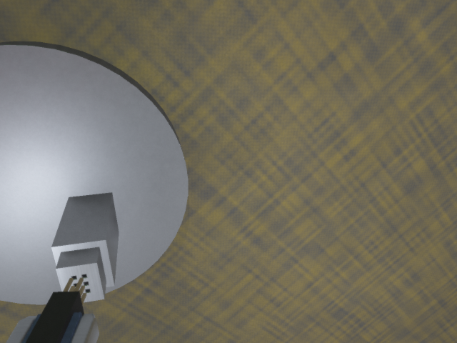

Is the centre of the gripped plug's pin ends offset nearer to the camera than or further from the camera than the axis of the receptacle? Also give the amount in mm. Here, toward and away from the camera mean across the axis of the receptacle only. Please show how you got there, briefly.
Tip at [78, 286], receptacle at [81, 284]
Gap along the axis ≈ 3.0 mm
Pushed straight in, it lands at [80, 278]
Its miss has a component of 5.7 px nearer to the camera
Scale that way ≈ 3.02 px/mm
Offset = 5.7 / 3.02 = 1.9 mm
Answer: nearer, 1.9 mm
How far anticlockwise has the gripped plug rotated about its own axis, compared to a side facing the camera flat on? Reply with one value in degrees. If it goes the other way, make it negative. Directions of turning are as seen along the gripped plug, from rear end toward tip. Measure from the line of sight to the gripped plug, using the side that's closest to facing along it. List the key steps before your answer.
Across its tip, its midline runs from [71, 286] to [84, 286]
Square to the camera, that would run from [72, 284] to [84, 288]
So it's rolled about 28° anticlockwise
Answer: 28
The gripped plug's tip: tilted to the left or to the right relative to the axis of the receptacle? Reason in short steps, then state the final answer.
Tip at [78, 286]
10 mm back along its center line: [64, 317]
If it were straight, that would be at [72, 316]
The difference has a component of 8.0 px to the left
At about 4.6 px/mm, that's 8.0 / 4.6 = 1.7 mm
Its rear end leans asin(1.7 / 10) = 10° that way, so its tip points to the right
Answer: right
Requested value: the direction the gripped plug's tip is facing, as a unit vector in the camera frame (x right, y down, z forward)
[-0.05, -0.43, 0.90]
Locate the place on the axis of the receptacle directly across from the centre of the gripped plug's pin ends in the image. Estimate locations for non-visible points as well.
[79, 292]
